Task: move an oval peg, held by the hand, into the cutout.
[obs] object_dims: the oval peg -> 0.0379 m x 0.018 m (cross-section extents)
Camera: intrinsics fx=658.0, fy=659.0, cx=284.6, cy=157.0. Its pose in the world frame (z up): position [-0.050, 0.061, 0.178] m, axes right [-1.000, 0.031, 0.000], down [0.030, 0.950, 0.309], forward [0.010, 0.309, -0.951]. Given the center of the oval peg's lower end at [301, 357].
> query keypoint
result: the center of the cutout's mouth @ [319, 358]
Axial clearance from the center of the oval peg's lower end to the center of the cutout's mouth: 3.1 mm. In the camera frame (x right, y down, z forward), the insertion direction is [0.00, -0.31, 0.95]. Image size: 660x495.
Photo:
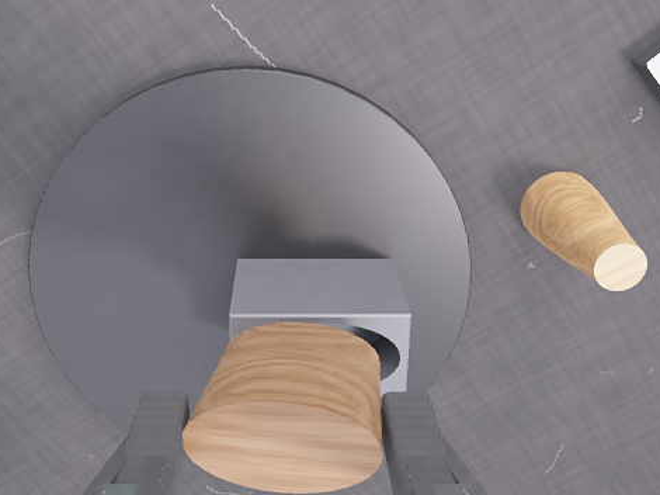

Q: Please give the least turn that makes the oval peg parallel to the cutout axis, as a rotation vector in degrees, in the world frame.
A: [-11, -7, 0]
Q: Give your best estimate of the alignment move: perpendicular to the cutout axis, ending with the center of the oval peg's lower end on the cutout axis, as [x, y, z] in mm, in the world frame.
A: [-4.5, 2.6, 0.0]
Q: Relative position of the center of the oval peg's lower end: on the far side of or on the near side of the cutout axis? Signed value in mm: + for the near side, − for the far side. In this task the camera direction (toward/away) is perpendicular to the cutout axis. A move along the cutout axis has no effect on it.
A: 2.8
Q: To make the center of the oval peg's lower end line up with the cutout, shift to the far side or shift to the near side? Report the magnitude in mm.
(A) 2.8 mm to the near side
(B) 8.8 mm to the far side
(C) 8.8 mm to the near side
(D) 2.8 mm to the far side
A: D
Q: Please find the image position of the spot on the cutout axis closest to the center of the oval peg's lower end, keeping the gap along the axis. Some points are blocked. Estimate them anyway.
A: [320, 366]
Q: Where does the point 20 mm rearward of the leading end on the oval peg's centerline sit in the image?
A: [292, 396]
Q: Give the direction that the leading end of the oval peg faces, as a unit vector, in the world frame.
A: [-0.12, 0.19, -0.97]
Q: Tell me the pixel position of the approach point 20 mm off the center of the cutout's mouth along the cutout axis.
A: [324, 412]
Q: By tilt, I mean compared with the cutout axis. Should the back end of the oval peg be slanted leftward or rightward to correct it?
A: It should be slanted rightward.
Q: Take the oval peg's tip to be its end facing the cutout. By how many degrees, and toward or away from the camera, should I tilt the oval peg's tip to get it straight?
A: 11 degrees, toward the camera.
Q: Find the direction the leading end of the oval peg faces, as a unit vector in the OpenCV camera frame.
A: [0.13, -0.12, 0.98]
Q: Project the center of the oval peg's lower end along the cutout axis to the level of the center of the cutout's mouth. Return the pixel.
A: [301, 350]
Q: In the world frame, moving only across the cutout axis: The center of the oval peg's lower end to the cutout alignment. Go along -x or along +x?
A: -x
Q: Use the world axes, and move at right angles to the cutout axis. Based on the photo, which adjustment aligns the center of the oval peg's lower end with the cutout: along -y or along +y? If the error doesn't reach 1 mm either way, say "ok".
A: +y
